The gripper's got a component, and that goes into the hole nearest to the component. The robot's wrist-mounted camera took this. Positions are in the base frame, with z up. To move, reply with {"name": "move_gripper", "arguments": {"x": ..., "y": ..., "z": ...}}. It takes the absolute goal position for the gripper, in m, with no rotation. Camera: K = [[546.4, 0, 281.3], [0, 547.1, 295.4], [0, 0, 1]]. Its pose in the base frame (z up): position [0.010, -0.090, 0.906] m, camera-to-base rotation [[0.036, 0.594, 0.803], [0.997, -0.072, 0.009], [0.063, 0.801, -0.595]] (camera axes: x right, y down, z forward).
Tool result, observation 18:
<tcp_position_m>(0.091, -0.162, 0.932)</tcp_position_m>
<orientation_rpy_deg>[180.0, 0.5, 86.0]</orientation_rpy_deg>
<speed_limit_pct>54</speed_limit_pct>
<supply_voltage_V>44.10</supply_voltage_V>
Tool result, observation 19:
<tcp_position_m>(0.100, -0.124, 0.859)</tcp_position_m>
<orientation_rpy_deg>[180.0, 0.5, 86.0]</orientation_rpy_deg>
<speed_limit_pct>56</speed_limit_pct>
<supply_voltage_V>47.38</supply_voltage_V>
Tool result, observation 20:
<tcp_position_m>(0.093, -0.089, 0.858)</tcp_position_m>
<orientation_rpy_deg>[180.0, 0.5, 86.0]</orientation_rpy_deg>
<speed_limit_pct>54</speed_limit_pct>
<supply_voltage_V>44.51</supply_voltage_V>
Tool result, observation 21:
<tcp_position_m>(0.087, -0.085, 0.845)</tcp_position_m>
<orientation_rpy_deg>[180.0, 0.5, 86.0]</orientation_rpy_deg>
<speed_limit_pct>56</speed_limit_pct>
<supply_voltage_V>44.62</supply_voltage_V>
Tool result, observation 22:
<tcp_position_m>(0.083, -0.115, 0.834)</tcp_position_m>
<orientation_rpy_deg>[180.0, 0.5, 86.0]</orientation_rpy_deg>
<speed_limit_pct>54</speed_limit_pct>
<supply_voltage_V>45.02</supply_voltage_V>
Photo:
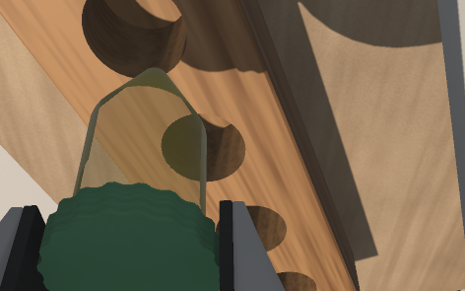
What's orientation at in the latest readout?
[180.0, 0.5, 86.0]
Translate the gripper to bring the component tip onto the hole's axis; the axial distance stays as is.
{"name": "move_gripper", "arguments": {"x": 0.080, "y": -0.121, "z": 0.834}}
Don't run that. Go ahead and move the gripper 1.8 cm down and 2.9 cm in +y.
{"name": "move_gripper", "arguments": {"x": 0.083, "y": -0.086, "z": 0.816}}
